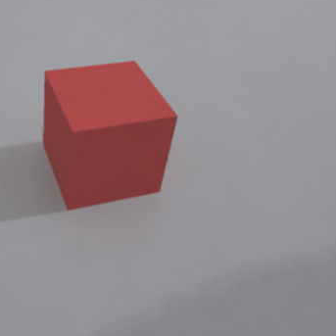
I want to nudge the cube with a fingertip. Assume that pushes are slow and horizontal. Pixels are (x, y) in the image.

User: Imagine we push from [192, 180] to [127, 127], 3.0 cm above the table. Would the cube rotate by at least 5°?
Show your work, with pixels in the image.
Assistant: In the image, it goes mostly left.
The center of mass is at [102, 132]. Projected to the push's height, it's at [105, 109].
The push's line passes through the center of mass.
Pushing left, through the center of mass, slides it with almost no turn.
Answer: No
